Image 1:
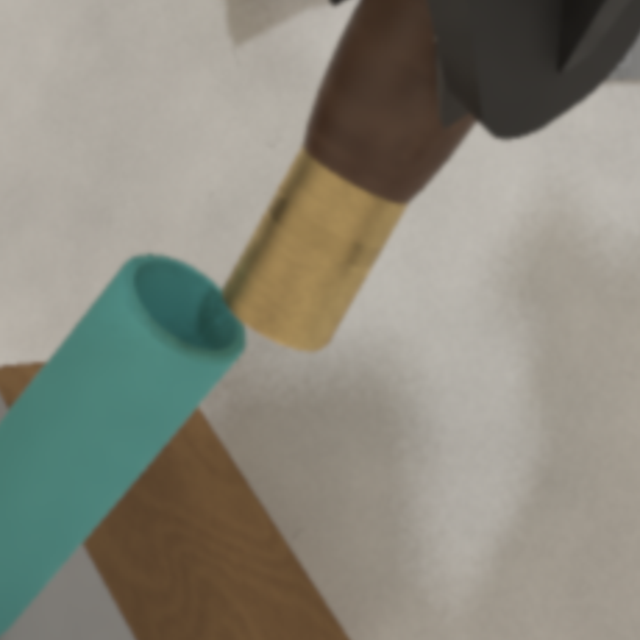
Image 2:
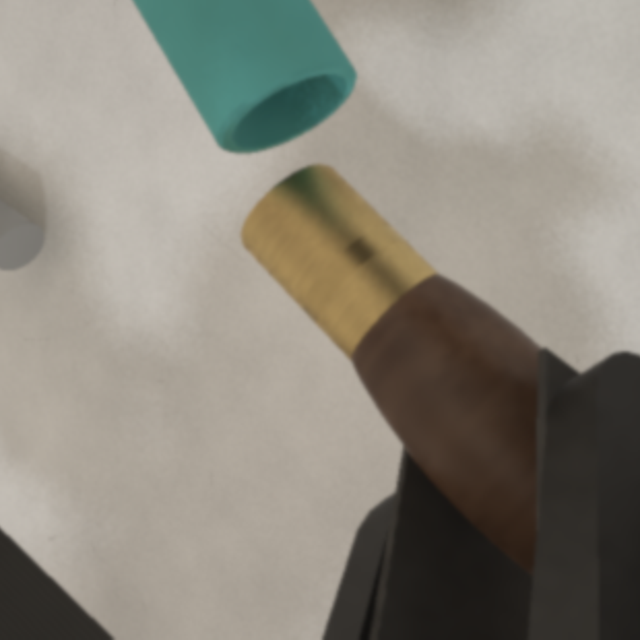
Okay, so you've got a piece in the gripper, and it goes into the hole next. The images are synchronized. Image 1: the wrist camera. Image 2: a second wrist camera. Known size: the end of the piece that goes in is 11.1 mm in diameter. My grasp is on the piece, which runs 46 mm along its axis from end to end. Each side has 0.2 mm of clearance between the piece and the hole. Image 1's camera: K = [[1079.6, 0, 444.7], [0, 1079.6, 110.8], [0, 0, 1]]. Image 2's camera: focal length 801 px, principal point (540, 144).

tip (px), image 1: (274, 318)
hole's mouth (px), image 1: (187, 304)
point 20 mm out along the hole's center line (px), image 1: (312, 150)
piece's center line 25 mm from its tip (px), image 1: (407, 82)
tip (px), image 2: (287, 204)
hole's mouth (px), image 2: (291, 112)
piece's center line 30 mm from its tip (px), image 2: (508, 432)
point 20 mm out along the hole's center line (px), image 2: (404, 294)
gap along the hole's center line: 5.8 mm
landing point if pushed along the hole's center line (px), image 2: (257, 155)
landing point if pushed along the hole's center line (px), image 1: (238, 361)
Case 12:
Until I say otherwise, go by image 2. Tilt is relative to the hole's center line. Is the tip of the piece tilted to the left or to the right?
The tip is tilted to the left.
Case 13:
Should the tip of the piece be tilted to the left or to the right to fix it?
The tip should be tilted to the right.
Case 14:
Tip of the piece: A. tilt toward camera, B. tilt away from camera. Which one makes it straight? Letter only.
A
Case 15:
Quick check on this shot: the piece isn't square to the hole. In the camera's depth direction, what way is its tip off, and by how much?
Away from the camera, 6°
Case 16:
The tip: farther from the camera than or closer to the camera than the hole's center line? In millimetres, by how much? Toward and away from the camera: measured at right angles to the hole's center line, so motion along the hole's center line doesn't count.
farther, 5.7 mm
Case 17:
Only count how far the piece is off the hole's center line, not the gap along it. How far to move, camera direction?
5.7 mm toward the camera.
